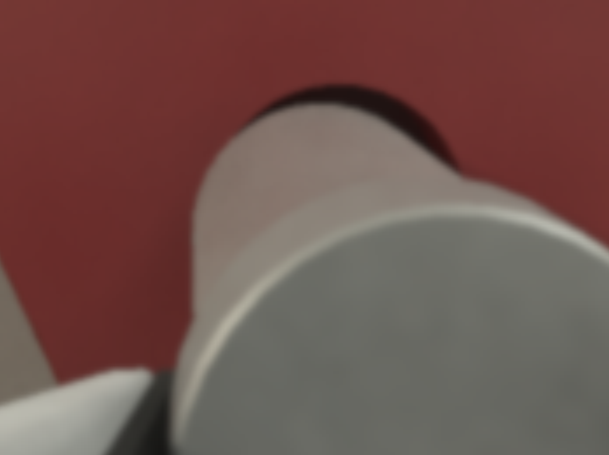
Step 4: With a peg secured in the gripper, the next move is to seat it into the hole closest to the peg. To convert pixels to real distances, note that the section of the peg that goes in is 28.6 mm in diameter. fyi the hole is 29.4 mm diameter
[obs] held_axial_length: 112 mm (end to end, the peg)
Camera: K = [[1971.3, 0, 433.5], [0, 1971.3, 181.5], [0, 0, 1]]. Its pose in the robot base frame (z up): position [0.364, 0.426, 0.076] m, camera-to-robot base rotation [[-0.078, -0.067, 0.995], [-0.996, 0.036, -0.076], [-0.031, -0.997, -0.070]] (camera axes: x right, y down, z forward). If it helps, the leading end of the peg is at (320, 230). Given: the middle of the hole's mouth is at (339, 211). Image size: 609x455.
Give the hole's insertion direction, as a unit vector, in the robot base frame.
[1.00, 0.00, 0.00]
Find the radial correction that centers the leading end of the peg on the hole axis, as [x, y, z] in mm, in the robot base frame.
[0.0, -2.3, 1.8]
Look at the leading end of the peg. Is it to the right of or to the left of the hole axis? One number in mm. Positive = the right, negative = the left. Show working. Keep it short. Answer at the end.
Tip at (320, 230), hole at (339, 211)
Gap along the axis ≈ 3.1 mm
Pushed straight in, it lands at (319, 228)
Its miss has a component of 19.7 px to the left
Scale that way ≈ 8.72 px/mm
Offset = 19.7 / 8.72 = 2.3 mm
Answer: -2.3
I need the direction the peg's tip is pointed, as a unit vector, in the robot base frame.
[1.00, 0.04, 0.04]
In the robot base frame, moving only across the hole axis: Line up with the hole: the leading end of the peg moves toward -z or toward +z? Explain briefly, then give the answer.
Move to the right ≈ 2.3 mm, along [0.00, -1.00, -0.03]
Move toward the bottom of the picture ≈ -1.9 mm, along [0.00, 0.03, -1.00]
z: 2.3 × -0.03 + -1.9 × -1.0 = 1.8 mm
Answer: +z
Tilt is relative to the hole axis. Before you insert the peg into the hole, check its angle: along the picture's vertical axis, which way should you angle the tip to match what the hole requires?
Down
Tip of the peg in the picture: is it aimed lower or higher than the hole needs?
higher
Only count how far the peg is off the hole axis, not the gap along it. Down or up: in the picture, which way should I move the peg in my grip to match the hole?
up
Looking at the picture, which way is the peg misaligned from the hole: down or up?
Down
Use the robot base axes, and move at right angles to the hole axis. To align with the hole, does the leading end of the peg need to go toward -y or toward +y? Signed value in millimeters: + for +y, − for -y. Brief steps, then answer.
Move to the right ≈ 2.3 mm, along [0.00, -1.00, -0.03]
Move toward the bottom of the picture ≈ -1.9 mm, along [0.00, 0.03, -1.00]
y: 2.3 × -1.0 + -1.9 × 0.03 = -2.4 mm
Answer: -2.4
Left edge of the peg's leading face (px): (193, 232)
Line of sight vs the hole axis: 5 deg
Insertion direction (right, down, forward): [-0.08, -0.07, 0.99]
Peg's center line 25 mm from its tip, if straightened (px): (325, 253)
